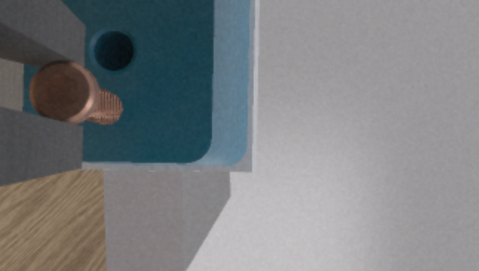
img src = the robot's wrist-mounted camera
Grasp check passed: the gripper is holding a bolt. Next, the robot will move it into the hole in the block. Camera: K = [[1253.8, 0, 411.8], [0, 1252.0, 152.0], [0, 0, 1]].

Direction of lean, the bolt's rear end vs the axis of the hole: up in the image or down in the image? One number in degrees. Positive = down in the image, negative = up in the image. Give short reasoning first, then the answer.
Tip at (106, 108)
30 mm back along its center line: (71, 95)
If it were straight, that would be at (49, 95)
The difference has a component of 0.1 px down in the image
At about 7.9 px/mm, that's 0.1 / 7.9 = 0.0 mm
Its rear end leans asin(0.0 / 30) = 0° that way
Final answer: 0
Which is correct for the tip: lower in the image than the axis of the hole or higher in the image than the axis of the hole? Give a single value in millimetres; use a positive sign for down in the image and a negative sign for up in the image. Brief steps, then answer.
Tip at (106, 108), hole at (112, 50)
Gap along the axis ≈ 1.5 mm
Pushed straight in, it lands at (108, 109)
Its miss has a component of 58.5 px down in the image
Scale that way ≈ 6.59 px/mm
Offset = 58.5 / 6.59 = 8.9 mm
Final answer: +8.9
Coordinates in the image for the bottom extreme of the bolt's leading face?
(106, 124)
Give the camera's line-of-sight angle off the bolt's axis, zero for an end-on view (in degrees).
9°
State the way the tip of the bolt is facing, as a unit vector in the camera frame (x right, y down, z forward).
[-0.09, 0.02, 1.00]
